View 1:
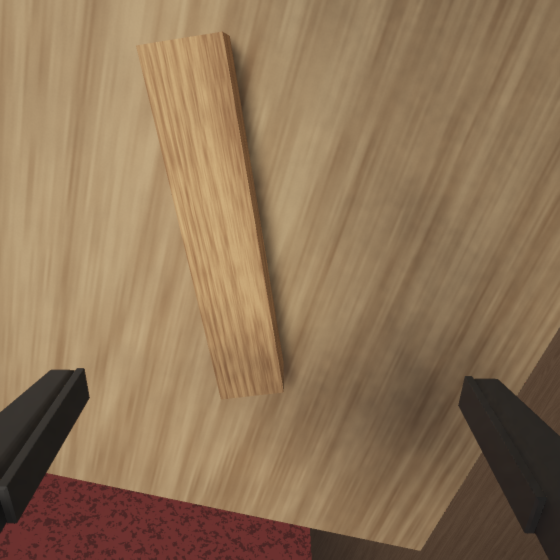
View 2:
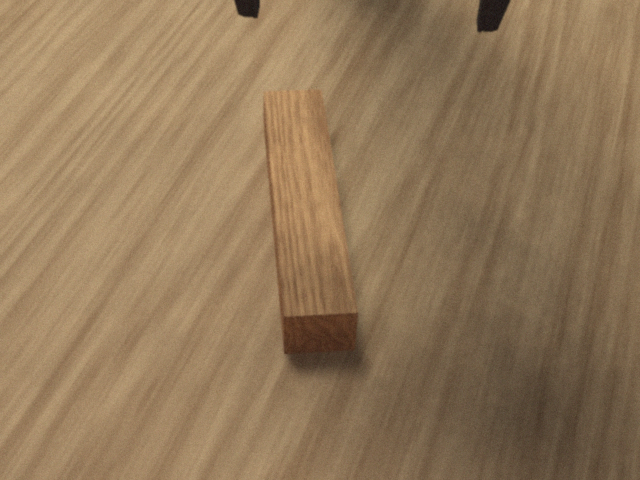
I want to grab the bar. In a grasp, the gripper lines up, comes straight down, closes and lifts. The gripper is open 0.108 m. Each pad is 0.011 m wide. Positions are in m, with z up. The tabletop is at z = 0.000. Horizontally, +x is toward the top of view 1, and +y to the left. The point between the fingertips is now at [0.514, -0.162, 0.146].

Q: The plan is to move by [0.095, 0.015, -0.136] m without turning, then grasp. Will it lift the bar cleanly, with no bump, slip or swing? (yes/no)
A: yes

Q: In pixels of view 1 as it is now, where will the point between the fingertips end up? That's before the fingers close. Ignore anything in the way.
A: [245, 41]
